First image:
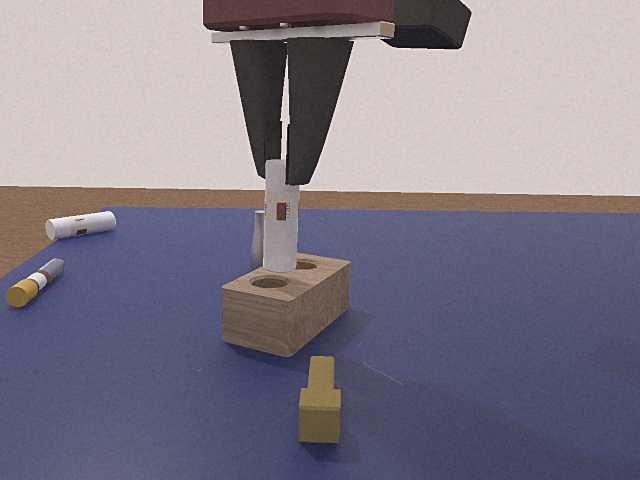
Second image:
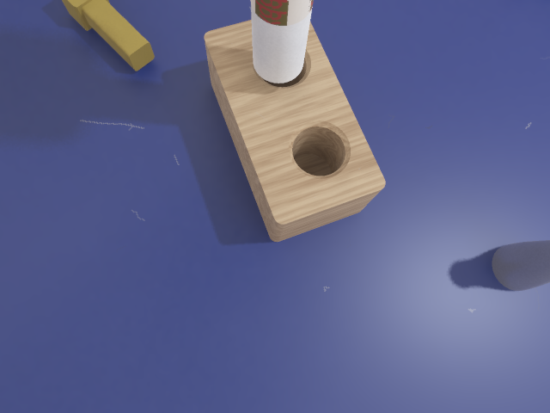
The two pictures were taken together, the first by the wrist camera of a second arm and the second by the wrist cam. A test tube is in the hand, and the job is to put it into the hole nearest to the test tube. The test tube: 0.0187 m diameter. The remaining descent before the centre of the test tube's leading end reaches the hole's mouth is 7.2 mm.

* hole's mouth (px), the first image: (269, 281)
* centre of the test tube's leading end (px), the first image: (279, 268)
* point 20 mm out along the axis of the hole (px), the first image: (269, 247)
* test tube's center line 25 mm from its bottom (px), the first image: (281, 225)
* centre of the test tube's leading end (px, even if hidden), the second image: (278, 62)
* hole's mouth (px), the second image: (281, 62)
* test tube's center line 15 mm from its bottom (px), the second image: (279, 34)
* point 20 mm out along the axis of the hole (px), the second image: (286, 25)
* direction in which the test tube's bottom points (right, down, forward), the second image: [-0.03, 0.27, 0.96]
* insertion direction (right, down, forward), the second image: [-0.07, 0.27, 0.96]
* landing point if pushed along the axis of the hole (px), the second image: (276, 74)
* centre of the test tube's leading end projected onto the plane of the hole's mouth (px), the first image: (279, 280)

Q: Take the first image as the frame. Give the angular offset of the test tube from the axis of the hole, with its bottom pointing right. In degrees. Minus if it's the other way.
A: -1.1

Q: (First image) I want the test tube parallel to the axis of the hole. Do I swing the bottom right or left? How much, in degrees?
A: 1.1 degrees right

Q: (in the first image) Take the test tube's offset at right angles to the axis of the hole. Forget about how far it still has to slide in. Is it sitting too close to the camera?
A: No

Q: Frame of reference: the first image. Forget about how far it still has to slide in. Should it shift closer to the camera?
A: Yes

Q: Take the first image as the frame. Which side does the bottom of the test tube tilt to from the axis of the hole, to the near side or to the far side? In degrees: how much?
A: 1.6 degrees to the far side

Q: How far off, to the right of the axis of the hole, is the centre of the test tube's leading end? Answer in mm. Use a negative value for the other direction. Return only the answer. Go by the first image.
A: 5.5

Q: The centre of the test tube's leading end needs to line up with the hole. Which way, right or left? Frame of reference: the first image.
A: left

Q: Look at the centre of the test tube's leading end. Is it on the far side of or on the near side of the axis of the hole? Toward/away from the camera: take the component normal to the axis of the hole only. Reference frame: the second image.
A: near side
